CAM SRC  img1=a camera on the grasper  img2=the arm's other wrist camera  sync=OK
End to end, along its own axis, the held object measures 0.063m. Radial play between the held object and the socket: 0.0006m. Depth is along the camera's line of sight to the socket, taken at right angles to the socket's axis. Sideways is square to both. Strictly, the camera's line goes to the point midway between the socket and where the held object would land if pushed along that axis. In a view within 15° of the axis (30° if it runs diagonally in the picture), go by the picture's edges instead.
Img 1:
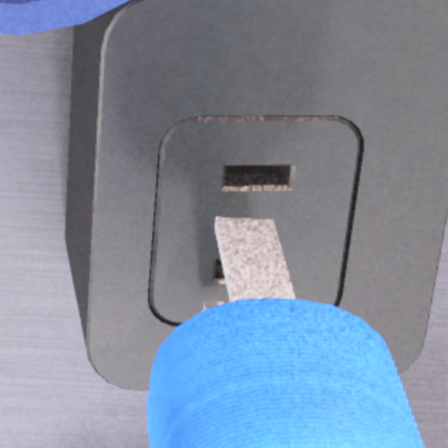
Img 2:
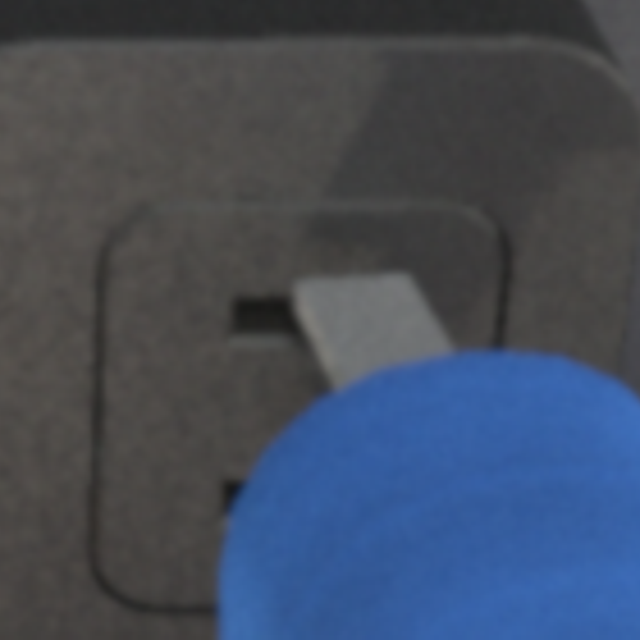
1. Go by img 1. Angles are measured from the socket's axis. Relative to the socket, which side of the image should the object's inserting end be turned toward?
Left
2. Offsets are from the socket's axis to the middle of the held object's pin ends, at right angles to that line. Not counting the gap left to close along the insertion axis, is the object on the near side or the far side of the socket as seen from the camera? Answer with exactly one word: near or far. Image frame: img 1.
far
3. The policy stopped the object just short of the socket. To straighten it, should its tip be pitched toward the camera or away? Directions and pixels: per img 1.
Its tip should be pitched away from the camera.
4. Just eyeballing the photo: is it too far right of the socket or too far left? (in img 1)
It's too far left.
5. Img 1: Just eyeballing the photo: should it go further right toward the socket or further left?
It should go further right.
